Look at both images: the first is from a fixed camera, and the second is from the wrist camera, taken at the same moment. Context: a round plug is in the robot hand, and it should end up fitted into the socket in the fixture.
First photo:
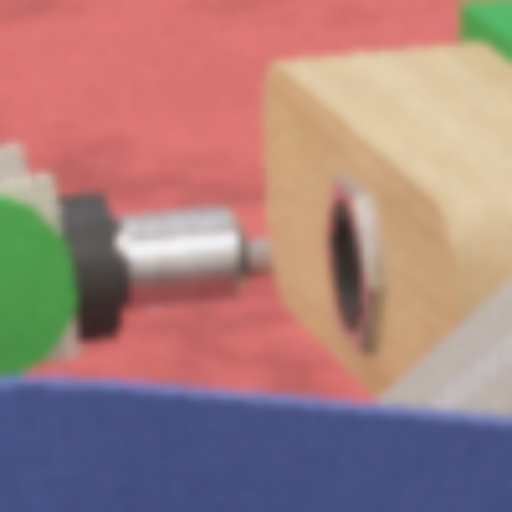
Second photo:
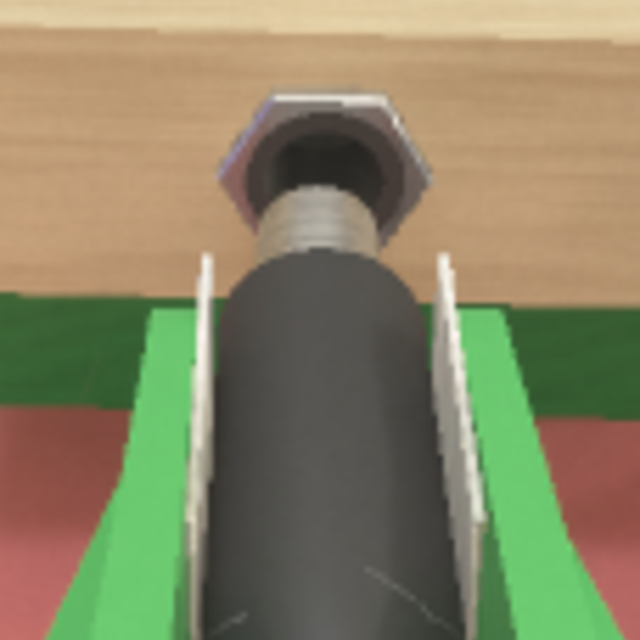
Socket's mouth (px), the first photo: [346, 265]
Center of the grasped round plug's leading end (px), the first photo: [241, 251]
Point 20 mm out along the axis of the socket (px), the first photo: [155, 284]
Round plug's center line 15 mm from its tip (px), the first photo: [97, 266]
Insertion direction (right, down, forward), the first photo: [0.98, -0.10, 0.17]
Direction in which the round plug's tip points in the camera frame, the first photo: [0.98, -0.10, 0.17]
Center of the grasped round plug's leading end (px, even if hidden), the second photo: [316, 228]
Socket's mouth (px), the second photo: [324, 182]
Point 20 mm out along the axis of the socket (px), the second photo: [331, 322]
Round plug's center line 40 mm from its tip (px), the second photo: [331, 609]
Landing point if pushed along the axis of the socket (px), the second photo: [314, 159]
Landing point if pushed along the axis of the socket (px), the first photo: [343, 241]

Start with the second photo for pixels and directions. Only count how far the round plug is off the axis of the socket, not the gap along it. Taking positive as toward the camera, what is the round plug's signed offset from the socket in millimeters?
+2 mm

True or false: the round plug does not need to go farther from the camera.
False

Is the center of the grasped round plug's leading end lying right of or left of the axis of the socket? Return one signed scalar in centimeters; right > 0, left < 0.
-0.1

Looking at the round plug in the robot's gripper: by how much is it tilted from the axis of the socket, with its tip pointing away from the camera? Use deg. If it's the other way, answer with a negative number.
0
